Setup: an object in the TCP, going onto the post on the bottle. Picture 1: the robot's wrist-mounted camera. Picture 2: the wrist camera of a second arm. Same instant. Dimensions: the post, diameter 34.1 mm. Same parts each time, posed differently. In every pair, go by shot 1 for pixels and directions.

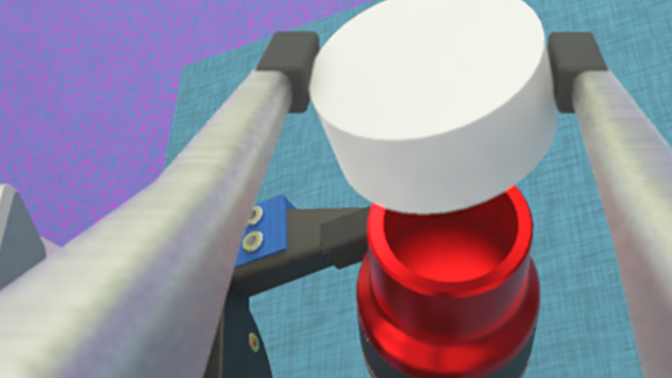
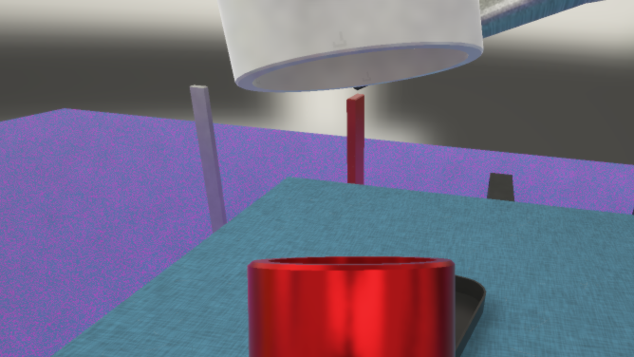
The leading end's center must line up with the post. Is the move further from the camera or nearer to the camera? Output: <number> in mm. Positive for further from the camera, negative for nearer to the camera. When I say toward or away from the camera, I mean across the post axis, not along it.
1.9
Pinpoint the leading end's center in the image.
(447, 127)
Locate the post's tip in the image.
(450, 220)
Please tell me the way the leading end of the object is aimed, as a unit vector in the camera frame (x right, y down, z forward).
[0.21, 0.77, 0.60]

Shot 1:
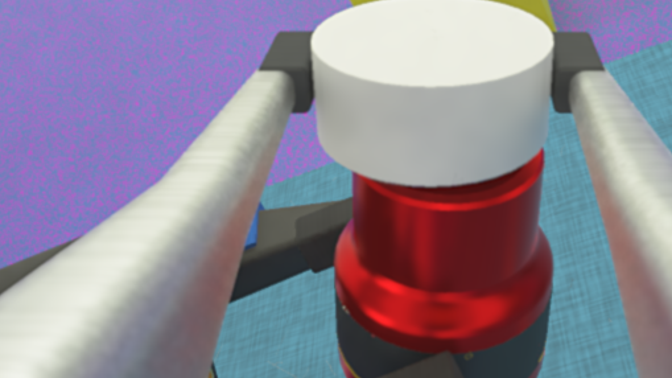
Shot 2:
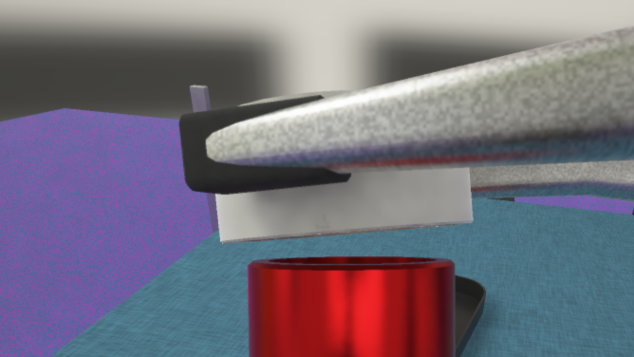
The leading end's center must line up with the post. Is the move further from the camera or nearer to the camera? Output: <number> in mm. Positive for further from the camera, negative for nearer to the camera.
0.4
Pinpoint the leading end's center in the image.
(433, 125)
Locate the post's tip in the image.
(448, 146)
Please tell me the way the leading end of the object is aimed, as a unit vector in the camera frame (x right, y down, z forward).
[-0.01, 0.92, 0.39]

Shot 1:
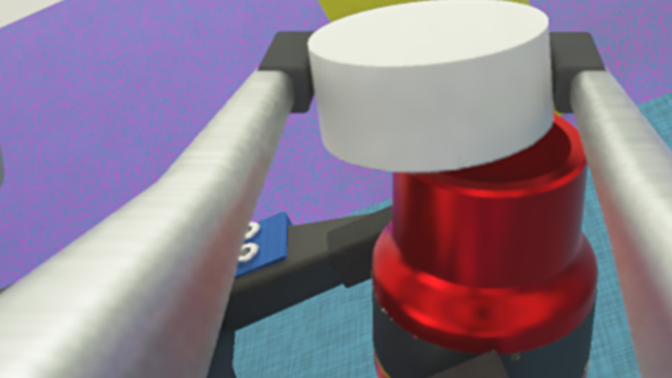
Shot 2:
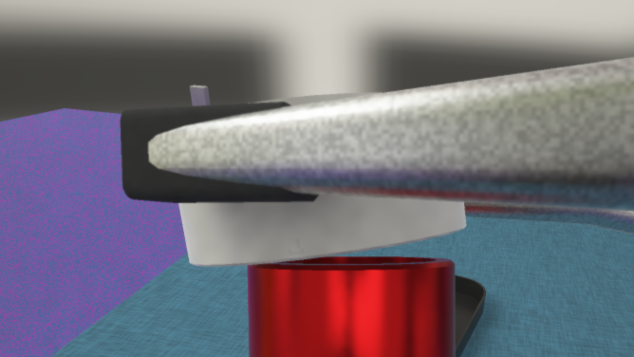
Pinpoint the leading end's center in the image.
(437, 122)
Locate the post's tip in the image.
(490, 140)
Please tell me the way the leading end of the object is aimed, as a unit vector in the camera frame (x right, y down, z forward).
[0.09, 0.95, 0.29]

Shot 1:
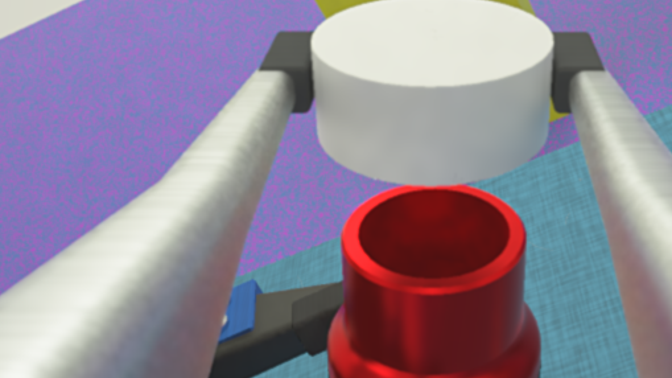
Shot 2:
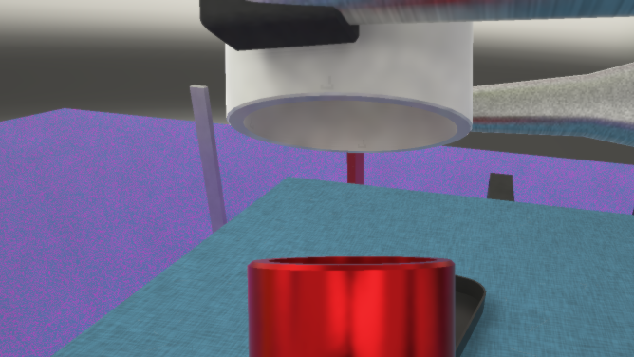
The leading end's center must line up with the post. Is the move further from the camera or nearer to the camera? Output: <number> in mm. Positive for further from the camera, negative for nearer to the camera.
0.0
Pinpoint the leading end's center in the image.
(433, 125)
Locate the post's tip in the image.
(433, 229)
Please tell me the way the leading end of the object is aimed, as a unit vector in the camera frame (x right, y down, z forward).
[-0.01, 0.92, 0.39]
